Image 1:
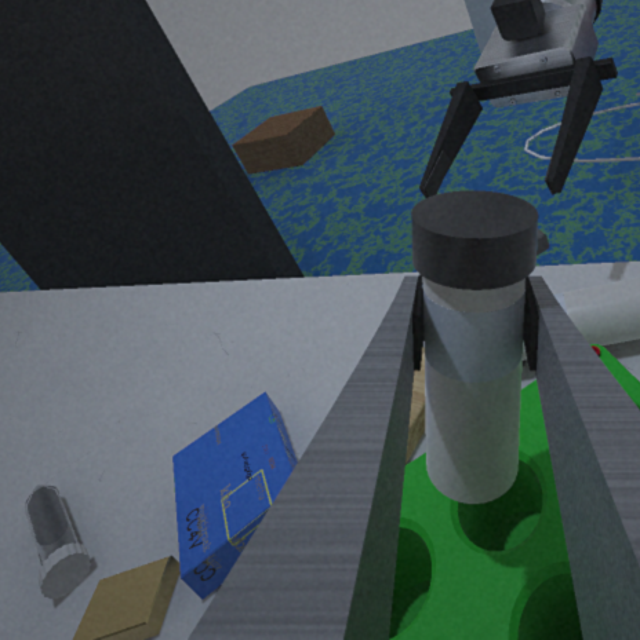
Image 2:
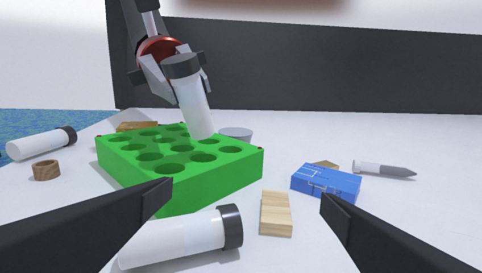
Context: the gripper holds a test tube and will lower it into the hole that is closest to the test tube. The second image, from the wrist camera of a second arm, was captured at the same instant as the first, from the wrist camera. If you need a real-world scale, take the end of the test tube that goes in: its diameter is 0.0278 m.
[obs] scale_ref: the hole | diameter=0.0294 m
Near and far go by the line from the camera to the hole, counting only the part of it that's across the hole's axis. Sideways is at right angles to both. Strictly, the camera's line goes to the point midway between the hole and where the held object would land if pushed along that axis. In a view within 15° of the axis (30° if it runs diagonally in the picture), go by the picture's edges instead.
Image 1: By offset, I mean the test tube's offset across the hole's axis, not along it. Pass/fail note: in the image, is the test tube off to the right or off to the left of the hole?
Off to the left

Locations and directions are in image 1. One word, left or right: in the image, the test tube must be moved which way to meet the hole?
right

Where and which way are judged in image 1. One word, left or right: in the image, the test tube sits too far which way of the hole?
left

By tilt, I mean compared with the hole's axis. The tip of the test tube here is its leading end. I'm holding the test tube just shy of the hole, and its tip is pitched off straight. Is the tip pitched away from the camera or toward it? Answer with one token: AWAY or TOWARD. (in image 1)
TOWARD

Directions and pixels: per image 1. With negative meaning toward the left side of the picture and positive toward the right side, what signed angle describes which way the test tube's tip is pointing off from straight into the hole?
-21°

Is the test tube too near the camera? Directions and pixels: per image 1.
Yes

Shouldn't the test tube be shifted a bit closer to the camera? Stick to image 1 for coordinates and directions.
No

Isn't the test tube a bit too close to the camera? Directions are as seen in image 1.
Yes
